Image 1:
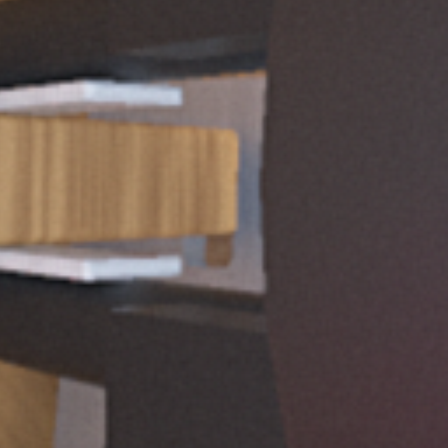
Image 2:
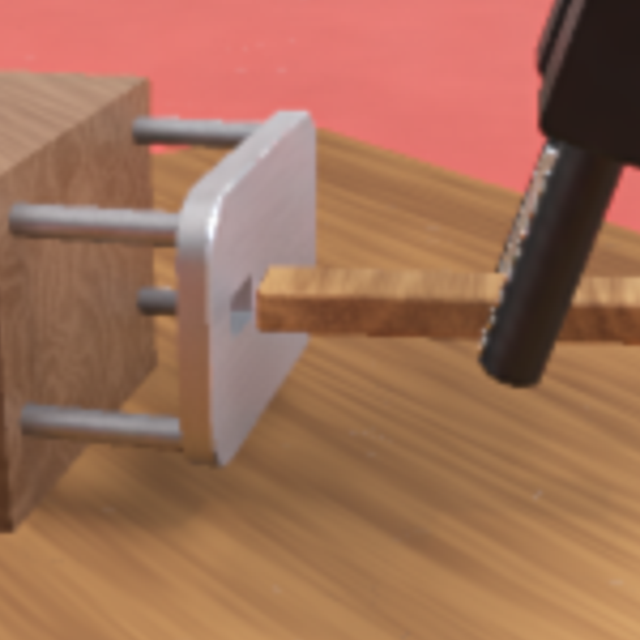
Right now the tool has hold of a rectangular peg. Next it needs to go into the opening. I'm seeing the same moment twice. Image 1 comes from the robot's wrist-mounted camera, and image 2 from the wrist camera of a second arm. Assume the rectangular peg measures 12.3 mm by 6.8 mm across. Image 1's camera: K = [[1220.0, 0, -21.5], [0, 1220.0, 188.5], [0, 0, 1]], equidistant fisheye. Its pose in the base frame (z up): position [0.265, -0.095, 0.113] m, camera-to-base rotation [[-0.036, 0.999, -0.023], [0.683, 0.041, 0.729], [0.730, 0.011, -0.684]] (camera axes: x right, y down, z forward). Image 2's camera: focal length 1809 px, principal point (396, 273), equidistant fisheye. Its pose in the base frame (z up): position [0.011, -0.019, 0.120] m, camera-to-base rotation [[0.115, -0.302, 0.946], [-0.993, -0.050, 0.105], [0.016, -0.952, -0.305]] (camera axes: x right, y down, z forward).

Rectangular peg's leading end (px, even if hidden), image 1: (214, 181)
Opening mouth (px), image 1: (210, 215)
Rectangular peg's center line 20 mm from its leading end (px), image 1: (115, 180)
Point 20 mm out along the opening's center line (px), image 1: (113, 200)
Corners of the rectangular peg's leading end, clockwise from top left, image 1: (195, 134), (235, 134), (234, 229), (194, 227)
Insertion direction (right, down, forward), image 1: [0.68, 0.10, 0.73]
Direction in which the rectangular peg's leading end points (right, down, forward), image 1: [0.68, 0.00, 0.73]
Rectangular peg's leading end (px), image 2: (261, 298)
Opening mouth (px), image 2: (242, 307)
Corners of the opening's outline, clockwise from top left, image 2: (252, 272), (252, 316), (231, 343), (230, 297)
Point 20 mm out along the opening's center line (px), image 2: (372, 316)
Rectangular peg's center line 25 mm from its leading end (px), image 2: (430, 304)
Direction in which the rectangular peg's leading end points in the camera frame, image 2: [-1.00, -0.03, 0.07]
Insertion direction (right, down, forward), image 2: [-0.98, -0.07, 0.16]
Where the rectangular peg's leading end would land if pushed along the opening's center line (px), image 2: (235, 296)
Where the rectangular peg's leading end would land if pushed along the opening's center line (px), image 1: (232, 185)
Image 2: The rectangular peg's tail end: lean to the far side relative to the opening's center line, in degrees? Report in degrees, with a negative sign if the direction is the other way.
5
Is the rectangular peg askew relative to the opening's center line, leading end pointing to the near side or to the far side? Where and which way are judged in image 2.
Near side
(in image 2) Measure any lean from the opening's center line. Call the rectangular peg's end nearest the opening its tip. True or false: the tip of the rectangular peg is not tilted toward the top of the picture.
True
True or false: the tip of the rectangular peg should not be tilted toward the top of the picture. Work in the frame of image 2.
False
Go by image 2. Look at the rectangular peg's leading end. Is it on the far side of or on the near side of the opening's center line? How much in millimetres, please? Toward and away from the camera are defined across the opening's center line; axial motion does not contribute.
Near side, 4.6 mm
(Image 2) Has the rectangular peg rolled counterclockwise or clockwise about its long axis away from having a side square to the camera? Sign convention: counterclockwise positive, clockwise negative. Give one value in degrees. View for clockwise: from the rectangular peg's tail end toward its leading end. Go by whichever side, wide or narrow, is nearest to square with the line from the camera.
19
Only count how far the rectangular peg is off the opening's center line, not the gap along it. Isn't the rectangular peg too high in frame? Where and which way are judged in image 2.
Yes
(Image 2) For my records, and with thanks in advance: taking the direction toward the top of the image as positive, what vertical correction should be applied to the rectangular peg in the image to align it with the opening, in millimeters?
-1.5 mm
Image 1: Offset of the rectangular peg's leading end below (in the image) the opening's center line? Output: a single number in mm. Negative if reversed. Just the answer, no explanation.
-4.2
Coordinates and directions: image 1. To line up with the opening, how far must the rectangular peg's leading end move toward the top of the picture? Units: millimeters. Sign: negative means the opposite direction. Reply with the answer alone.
-4.2
